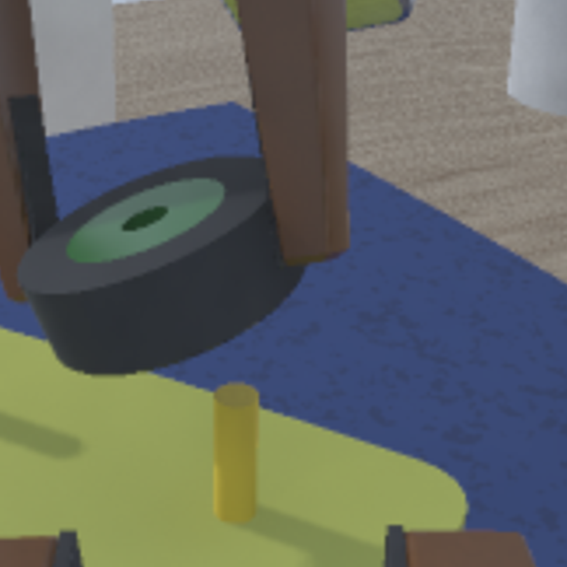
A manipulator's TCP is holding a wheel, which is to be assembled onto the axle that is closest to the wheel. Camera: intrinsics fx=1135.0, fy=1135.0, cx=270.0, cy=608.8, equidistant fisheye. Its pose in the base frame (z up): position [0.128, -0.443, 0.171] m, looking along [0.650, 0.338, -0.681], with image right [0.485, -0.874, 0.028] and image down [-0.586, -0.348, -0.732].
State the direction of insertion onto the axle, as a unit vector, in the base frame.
[0.00, 0.00, -1.00]

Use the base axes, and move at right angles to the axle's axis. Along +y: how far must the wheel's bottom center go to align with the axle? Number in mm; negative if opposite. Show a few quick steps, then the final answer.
Move right ≈ 8.0 mm, along [0.52, -0.85, 0.00]
Move farther from the camera ≈ -3.4 mm, along [0.85, 0.52, 0.00]
y: 8.0 × -0.85 + -3.4 × 0.52 = -8.6 mm
Answer: -8.6

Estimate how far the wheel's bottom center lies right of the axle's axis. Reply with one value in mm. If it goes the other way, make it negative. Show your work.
Bottom at [180, 301], axle at [236, 395]
Gap along the axis ≈ 13.7 mm
Pushed straight on, it lands at [182, 383]
Its miss has a component of 54.4 px left
Scale that way ≈ 6.83 px/mm
Offset = 54.4 / 6.83 = 8.0 mm
Answer: -8.0

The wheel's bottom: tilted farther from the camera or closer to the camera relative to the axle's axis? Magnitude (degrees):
Closer, 2 degrees

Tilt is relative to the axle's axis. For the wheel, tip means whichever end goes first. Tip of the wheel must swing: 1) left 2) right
1

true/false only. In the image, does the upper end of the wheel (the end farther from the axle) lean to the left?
true

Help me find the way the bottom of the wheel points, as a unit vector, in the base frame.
[0.16, -0.31, -0.94]
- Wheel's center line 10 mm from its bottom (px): [154, 240]
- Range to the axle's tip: 16.6 cm
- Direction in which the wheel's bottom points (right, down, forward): [0.32, 0.70, 0.64]
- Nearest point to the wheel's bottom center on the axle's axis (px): [237, 312]
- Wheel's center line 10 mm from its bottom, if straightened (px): [179, 237]
